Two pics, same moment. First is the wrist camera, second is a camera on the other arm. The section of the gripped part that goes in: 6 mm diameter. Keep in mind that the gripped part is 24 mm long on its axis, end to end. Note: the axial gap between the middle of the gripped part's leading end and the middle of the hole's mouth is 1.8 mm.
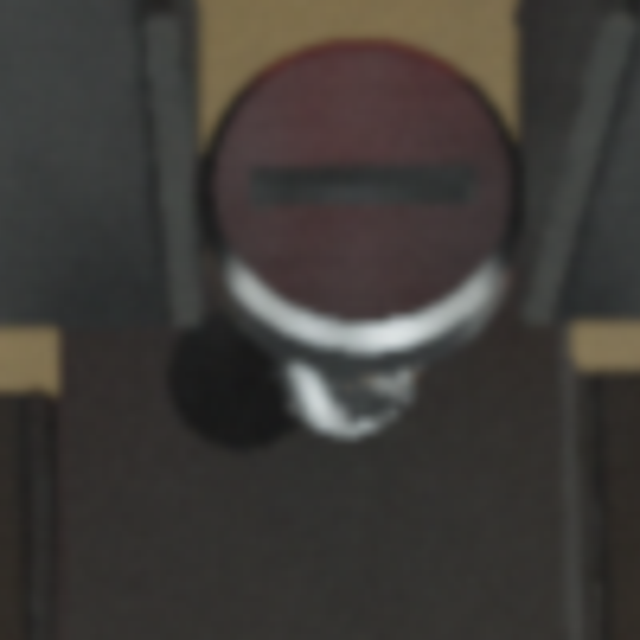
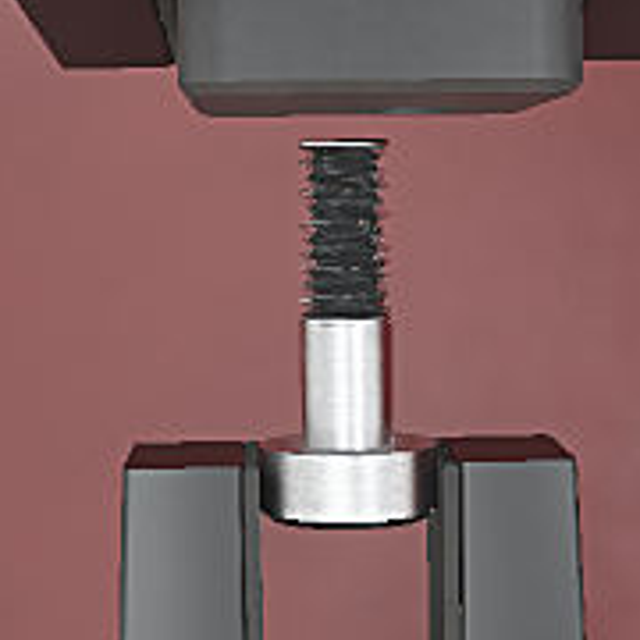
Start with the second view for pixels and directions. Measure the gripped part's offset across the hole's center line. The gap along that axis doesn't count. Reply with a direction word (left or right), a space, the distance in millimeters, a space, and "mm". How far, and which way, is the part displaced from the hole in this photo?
left 4 mm
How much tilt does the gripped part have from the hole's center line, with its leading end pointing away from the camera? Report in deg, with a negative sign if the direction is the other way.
-1
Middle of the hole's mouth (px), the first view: [242, 377]
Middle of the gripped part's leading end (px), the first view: [347, 365]
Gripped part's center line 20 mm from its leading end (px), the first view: [360, 218]
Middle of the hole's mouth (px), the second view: [412, 111]
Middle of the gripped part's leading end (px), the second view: [343, 140]
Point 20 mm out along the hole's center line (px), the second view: [415, 426]
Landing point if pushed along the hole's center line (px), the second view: [343, 111]
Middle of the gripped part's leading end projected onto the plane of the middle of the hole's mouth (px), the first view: [346, 376]
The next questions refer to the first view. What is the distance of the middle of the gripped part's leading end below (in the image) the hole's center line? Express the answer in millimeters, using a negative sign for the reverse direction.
0
